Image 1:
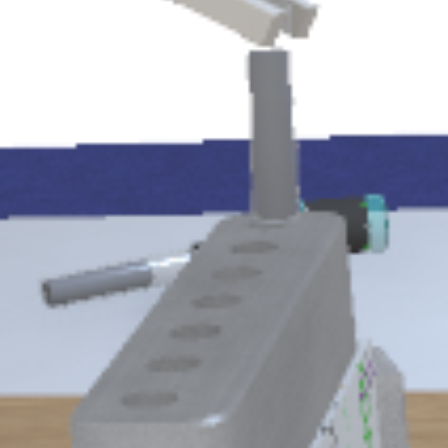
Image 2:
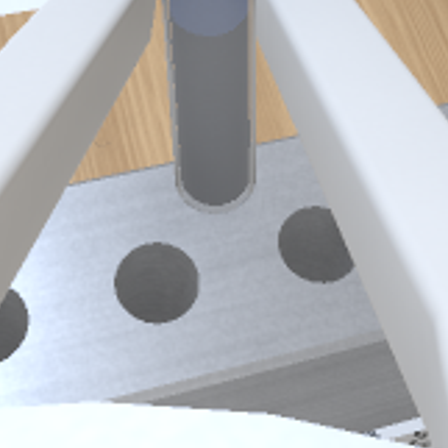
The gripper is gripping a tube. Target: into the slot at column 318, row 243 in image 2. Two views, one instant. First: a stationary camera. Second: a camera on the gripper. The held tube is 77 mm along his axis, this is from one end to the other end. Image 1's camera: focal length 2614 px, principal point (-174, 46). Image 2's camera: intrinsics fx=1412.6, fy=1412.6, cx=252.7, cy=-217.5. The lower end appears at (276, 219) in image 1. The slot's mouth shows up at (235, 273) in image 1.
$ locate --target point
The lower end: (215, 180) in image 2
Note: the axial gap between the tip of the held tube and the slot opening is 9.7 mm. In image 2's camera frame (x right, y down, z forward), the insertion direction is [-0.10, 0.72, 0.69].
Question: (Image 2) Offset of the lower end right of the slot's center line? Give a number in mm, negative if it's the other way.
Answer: -17
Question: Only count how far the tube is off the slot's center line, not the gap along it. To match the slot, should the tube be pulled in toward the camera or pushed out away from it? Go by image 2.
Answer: Pulled in
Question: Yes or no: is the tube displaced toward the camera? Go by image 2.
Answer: No
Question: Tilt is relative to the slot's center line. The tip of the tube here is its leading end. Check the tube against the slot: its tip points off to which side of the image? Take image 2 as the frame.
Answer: Right
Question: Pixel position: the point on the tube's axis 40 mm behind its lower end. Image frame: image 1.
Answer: (269, 61)
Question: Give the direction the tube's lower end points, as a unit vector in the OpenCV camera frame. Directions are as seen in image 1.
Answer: [0.06, 0.99, 0.08]
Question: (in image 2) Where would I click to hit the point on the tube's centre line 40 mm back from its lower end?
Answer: (209, 15)
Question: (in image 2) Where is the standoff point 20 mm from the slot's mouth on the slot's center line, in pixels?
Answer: (337, 173)
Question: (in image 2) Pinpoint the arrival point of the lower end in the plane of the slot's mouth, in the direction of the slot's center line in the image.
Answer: (210, 214)
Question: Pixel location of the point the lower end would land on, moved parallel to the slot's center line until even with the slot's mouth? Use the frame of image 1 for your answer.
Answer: (280, 257)
